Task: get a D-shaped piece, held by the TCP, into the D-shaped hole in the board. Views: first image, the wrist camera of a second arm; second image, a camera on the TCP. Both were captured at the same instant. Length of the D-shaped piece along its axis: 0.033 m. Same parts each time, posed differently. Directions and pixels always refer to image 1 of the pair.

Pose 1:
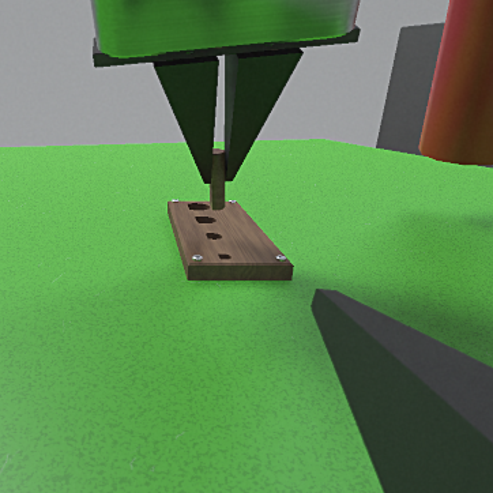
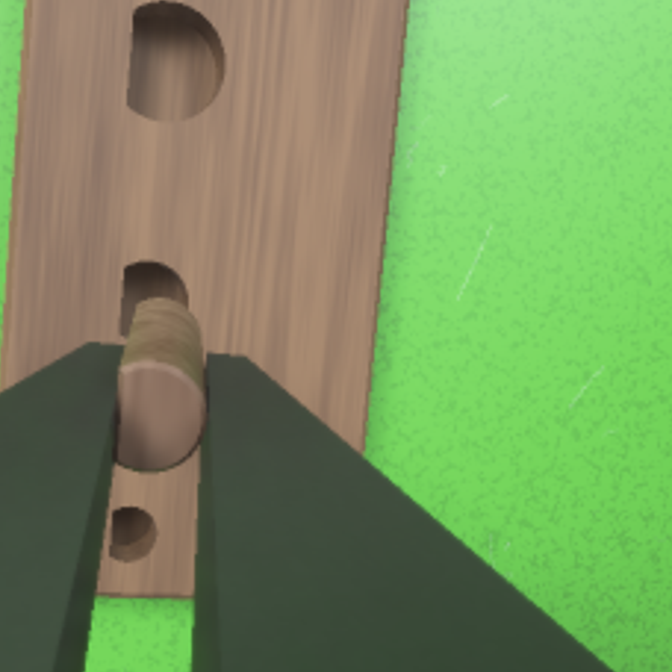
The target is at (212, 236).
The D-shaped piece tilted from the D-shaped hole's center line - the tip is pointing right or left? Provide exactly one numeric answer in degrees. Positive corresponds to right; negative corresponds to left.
5.0
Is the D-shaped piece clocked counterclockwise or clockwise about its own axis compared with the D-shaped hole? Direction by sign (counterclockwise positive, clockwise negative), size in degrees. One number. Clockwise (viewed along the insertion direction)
0.0
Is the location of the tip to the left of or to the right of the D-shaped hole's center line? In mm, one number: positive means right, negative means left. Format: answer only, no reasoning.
1
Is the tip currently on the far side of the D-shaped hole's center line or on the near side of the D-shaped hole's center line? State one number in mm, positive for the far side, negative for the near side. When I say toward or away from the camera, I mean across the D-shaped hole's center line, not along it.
-4
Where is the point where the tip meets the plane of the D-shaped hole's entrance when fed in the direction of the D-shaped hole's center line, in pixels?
(213, 238)
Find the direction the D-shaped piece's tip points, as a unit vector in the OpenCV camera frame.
[0.08, 0.85, 0.51]

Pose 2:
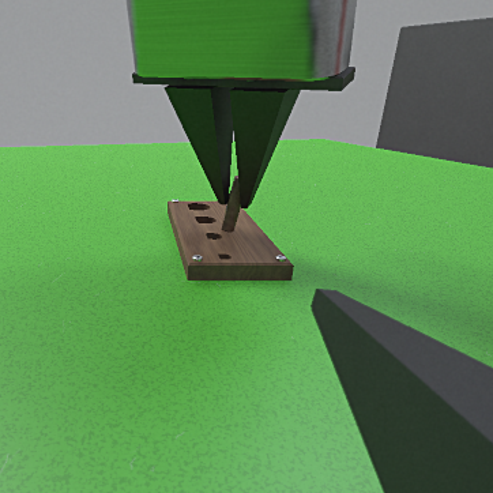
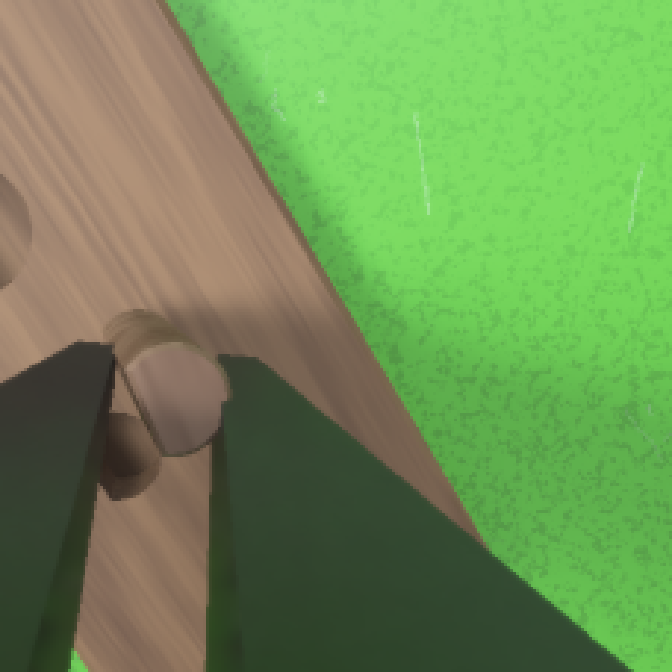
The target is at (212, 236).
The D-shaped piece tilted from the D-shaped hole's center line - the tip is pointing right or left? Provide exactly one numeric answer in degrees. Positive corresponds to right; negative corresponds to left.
-10.3
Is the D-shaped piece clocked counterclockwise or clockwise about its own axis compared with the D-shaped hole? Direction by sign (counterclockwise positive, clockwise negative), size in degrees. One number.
-9.6
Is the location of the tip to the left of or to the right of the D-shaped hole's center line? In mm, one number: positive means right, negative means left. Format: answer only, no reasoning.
8
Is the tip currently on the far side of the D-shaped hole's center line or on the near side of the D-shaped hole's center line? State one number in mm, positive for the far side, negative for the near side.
12
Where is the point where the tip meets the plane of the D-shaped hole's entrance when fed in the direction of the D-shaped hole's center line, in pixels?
(225, 230)
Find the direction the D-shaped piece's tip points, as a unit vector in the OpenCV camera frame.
[-0.21, 0.91, 0.36]

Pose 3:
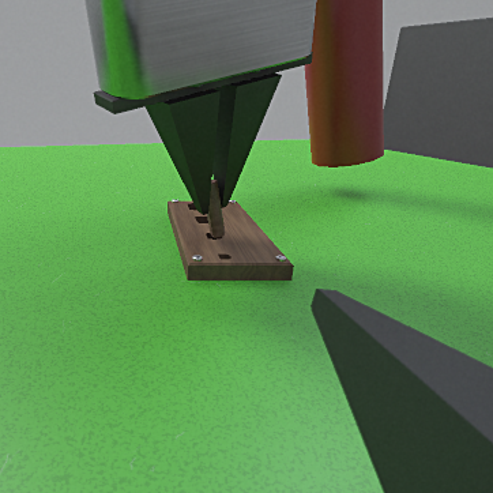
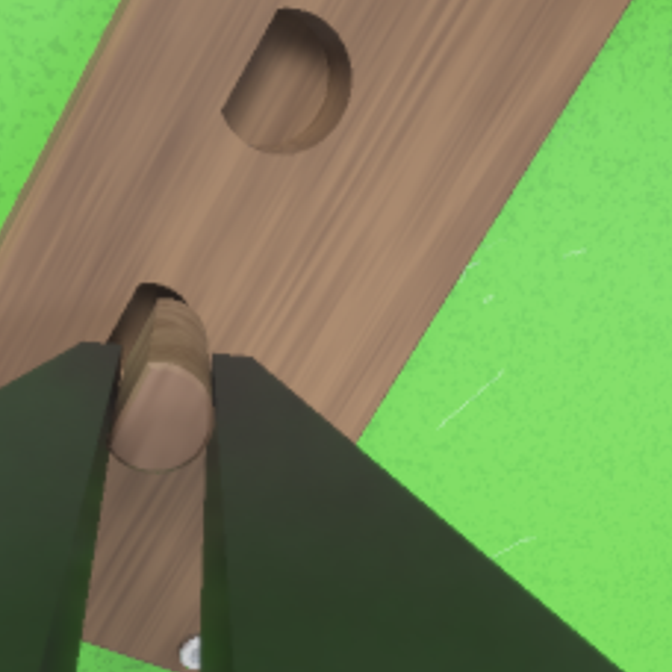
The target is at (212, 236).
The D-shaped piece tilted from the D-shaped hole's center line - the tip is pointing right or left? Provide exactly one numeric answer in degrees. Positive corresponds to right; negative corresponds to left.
13.2
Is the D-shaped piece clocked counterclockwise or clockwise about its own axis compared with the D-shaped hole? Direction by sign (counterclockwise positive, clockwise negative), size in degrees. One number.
1.9
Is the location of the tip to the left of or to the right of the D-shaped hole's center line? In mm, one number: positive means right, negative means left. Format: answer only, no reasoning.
2
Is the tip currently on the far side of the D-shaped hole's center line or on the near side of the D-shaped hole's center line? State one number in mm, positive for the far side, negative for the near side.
0
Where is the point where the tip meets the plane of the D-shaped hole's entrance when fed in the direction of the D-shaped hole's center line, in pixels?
(216, 236)
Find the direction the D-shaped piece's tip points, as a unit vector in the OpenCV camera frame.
[0.21, 0.90, 0.39]

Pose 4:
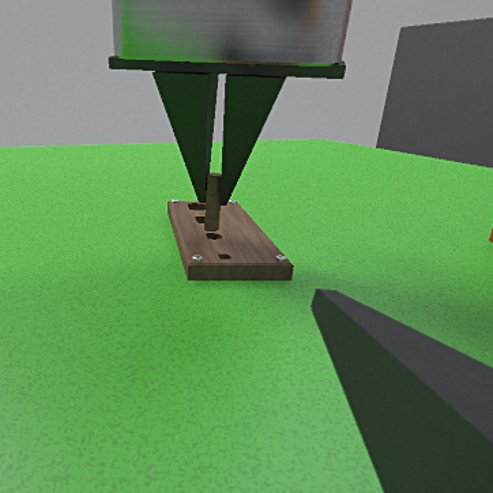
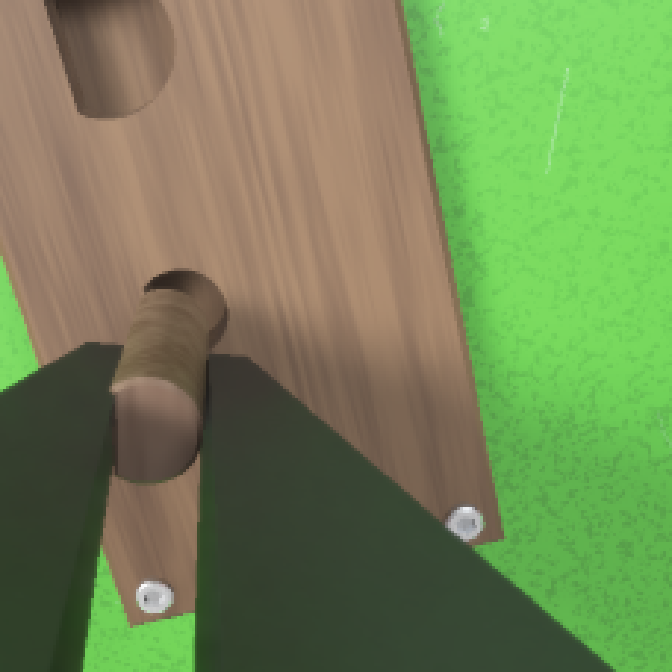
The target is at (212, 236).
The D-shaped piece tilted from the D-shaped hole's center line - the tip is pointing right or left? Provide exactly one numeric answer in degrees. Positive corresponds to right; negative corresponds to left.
0.4
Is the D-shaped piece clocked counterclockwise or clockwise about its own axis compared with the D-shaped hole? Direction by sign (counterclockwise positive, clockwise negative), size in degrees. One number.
-15.3
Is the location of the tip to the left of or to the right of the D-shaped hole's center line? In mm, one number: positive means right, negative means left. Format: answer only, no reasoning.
-2
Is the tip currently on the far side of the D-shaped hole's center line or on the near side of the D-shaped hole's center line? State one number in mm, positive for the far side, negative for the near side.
0
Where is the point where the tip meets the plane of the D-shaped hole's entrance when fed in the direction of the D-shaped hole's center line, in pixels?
(209, 236)
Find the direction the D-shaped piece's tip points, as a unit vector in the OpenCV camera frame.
[-0.02, 0.93, 0.37]

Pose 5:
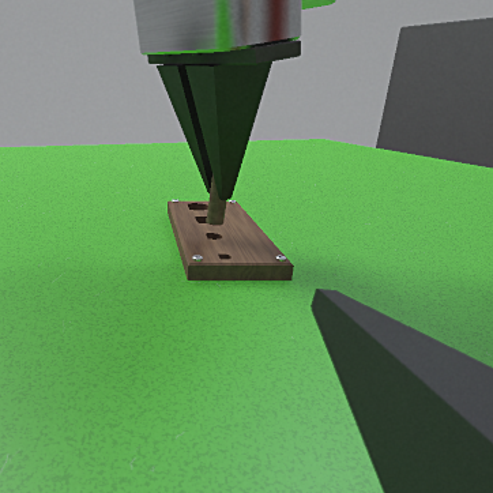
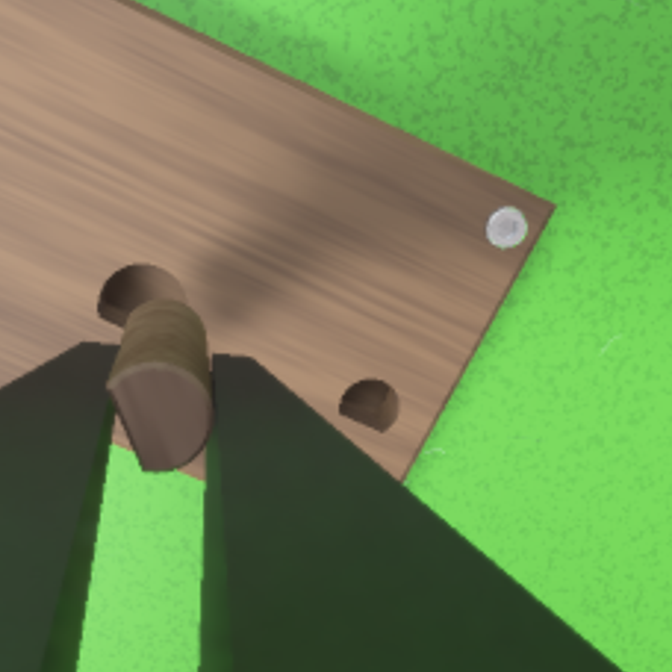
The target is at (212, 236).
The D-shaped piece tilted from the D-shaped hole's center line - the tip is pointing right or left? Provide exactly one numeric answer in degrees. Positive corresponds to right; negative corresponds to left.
-3.5
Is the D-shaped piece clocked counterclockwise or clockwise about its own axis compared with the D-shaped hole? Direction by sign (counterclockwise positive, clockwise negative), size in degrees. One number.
-44.5
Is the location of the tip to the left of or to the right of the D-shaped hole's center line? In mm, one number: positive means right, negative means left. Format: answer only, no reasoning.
1
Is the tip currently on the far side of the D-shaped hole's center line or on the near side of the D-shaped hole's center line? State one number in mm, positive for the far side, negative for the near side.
-4
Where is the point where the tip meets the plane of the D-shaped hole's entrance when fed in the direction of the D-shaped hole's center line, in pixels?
(213, 238)
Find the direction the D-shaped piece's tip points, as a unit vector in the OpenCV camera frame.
[-0.09, 0.92, 0.38]

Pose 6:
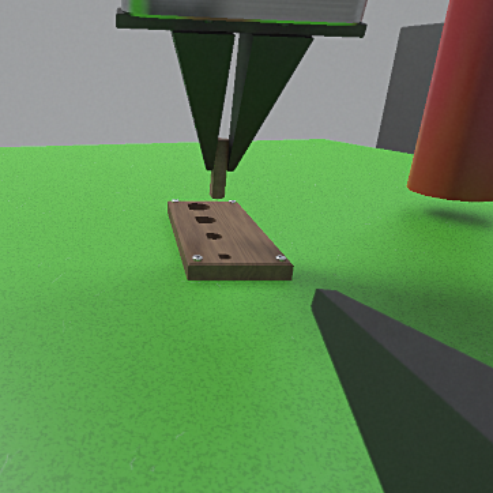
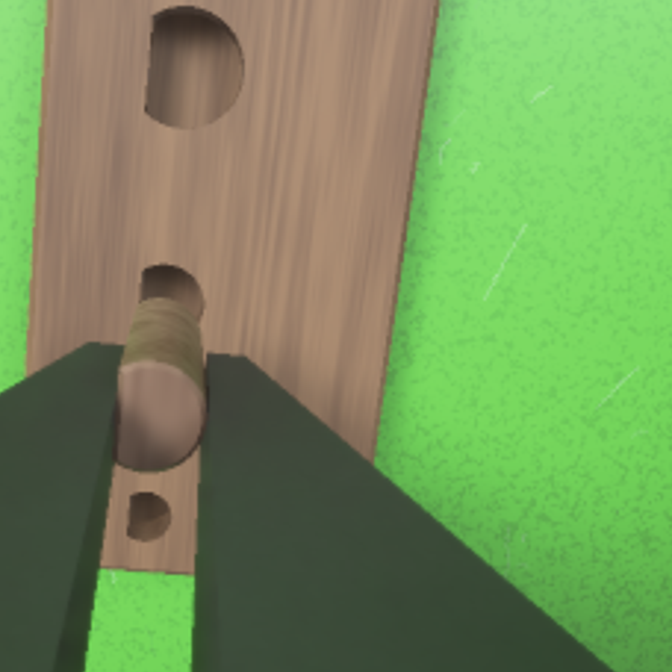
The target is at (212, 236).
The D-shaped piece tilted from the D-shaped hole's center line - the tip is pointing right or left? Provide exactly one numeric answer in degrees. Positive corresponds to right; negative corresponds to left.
0.0
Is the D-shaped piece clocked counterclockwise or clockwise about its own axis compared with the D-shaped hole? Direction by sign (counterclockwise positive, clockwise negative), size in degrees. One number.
0.0
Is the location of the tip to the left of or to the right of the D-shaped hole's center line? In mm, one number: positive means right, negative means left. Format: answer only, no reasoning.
0
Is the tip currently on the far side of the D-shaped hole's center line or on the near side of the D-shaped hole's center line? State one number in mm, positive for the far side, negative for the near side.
0
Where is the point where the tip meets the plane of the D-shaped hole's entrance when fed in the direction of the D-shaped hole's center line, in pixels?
(212, 236)
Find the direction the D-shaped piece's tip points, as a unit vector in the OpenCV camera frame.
[-0.03, 0.92, 0.38]
